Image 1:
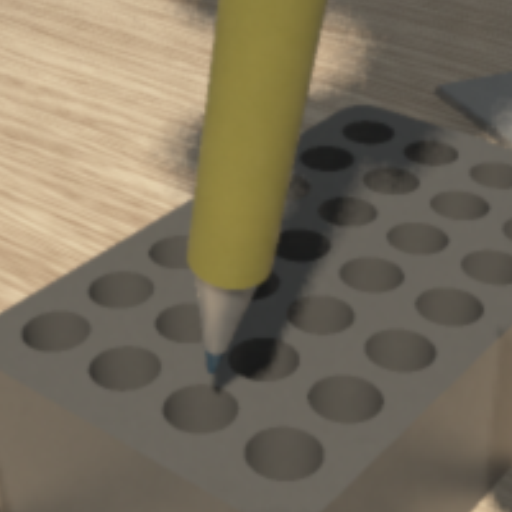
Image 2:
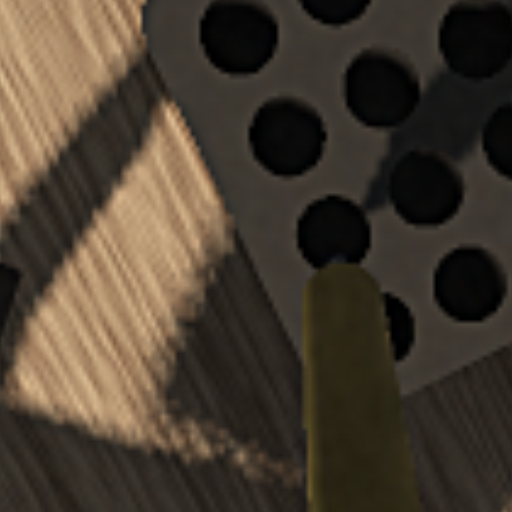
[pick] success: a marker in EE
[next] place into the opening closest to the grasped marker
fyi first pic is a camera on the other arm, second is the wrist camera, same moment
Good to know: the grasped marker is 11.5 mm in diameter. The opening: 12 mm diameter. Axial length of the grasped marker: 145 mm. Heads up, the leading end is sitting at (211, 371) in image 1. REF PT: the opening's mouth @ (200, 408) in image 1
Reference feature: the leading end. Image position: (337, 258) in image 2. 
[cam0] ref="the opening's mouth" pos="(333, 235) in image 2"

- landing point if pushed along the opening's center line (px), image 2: (337, 255)
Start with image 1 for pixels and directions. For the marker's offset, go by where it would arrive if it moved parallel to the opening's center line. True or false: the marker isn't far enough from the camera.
True
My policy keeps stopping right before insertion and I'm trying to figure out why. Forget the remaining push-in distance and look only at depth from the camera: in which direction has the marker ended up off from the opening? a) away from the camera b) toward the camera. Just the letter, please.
b
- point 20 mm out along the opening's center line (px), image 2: (334, 238)
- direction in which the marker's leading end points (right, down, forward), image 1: [-0.11, 0.65, 0.76]
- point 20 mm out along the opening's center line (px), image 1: (198, 304)
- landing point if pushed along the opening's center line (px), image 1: (211, 419)
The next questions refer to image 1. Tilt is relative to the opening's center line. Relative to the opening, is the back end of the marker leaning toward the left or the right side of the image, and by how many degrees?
Toward the right side, 6.5 degrees
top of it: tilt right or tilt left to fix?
left
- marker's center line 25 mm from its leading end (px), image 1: (231, 250)
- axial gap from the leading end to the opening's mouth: 9.6 mm
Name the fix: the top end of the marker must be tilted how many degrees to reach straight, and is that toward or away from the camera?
11.6 degrees away from the camera
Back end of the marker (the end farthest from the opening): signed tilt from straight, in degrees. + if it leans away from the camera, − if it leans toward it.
-11.6°
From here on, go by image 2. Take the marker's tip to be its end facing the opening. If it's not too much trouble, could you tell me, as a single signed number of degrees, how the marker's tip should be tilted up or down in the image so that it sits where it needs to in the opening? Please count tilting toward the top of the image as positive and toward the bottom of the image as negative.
-13.2°
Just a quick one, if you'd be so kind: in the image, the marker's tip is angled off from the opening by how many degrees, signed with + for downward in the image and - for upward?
-13.2°
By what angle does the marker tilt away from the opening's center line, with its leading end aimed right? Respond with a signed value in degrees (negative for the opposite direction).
-1.4
